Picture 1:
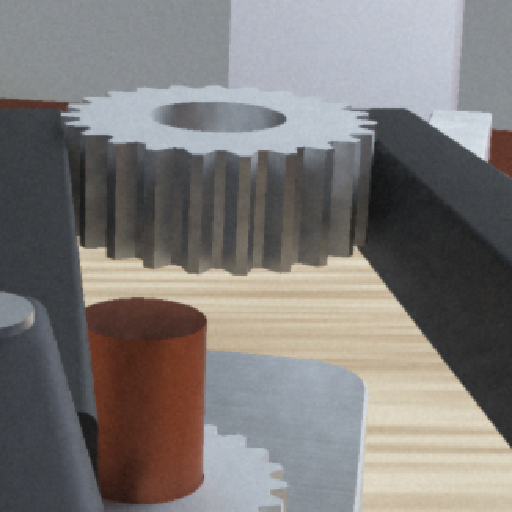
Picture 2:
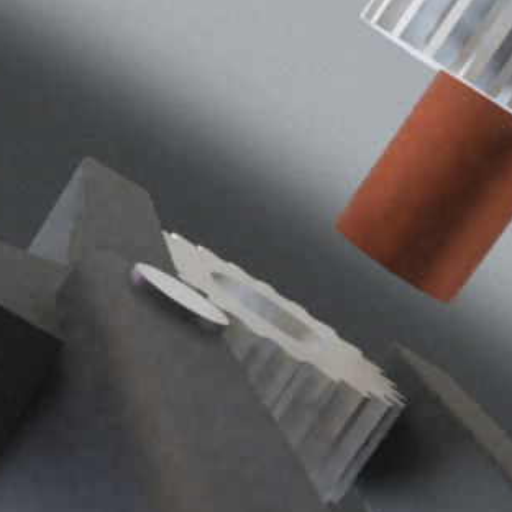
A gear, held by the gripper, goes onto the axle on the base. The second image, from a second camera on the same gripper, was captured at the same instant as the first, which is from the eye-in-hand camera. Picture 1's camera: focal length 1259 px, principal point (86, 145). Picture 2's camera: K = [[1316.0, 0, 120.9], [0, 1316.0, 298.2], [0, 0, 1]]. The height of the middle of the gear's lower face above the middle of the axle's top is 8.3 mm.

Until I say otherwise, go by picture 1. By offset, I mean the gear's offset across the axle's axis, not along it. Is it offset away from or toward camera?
Away
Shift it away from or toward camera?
Toward
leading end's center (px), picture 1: (213, 223)
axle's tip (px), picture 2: (392, 262)
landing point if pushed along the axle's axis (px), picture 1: (210, 317)
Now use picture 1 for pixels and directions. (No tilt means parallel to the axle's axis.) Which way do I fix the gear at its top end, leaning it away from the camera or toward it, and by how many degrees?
Away from the camera, 3°
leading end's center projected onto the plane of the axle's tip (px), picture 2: (330, 224)
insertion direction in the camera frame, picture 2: [0.53, -0.81, -0.25]
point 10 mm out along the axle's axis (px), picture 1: (143, 203)
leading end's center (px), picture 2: (270, 311)
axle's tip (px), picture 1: (141, 318)
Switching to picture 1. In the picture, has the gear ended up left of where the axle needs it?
No
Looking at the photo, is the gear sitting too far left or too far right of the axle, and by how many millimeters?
Too far right, 5.8 mm
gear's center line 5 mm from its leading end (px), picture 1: (215, 165)
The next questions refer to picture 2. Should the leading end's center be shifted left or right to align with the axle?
right
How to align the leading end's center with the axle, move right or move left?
right
